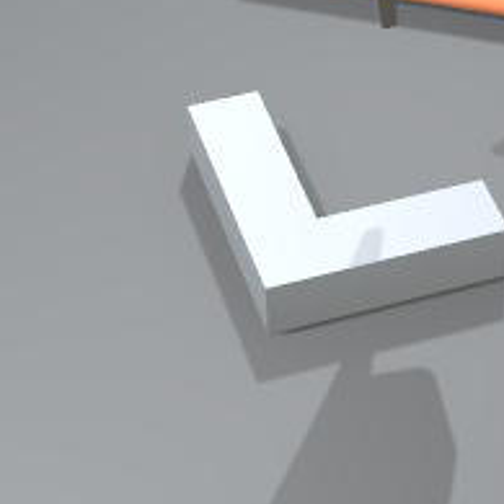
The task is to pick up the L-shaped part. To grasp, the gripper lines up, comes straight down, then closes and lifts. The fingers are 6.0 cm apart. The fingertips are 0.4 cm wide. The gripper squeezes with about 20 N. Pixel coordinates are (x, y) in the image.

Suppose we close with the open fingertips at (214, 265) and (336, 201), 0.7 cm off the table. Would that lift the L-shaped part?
Yes
